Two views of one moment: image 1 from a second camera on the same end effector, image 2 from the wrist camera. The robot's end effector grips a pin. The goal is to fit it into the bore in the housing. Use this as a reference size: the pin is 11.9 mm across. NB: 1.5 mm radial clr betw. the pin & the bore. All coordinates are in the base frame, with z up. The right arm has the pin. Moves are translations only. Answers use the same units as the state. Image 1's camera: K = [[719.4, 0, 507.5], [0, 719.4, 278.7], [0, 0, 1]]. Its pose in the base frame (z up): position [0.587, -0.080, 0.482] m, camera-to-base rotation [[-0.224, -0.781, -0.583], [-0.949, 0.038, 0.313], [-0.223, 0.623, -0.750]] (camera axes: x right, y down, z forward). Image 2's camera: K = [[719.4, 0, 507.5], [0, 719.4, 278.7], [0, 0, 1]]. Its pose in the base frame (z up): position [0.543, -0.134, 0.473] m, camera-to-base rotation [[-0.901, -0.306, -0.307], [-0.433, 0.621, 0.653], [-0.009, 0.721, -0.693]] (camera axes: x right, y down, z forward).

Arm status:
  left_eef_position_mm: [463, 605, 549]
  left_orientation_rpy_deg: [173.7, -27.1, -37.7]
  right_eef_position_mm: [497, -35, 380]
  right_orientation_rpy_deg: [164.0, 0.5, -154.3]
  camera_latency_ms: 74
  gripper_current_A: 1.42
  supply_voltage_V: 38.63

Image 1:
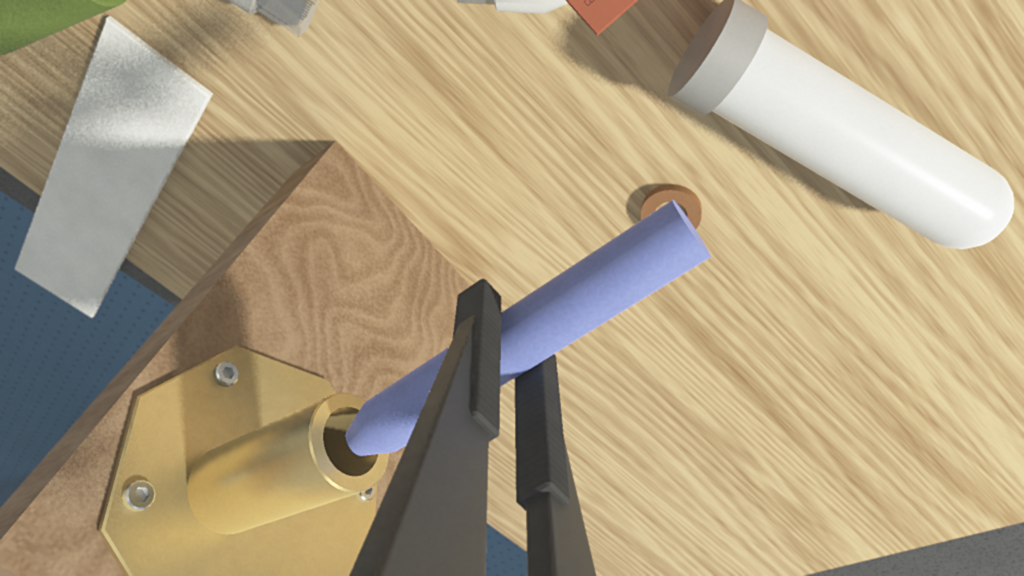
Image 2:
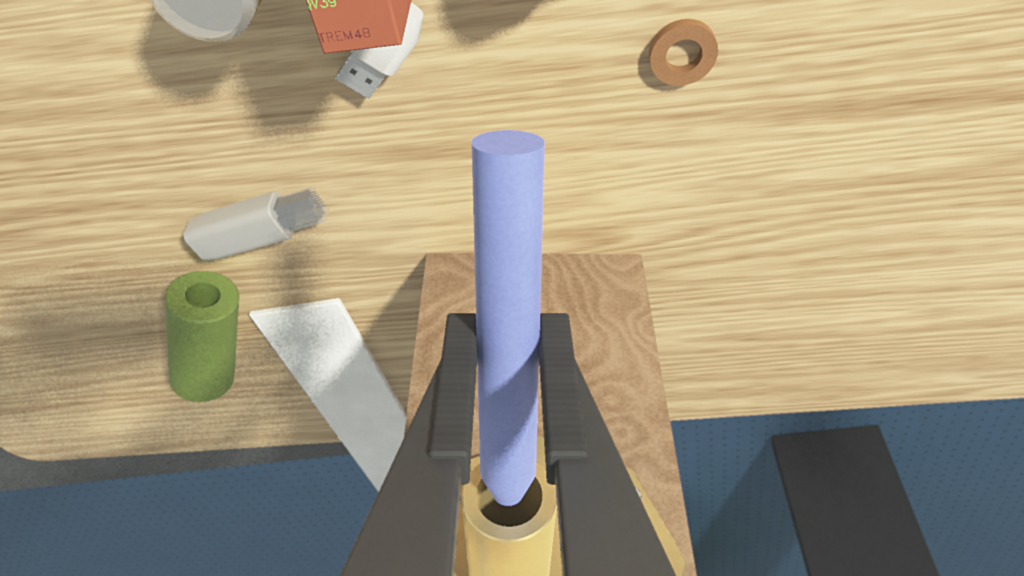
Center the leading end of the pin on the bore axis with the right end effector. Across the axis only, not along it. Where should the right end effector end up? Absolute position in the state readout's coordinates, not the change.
[497, -35, 379]
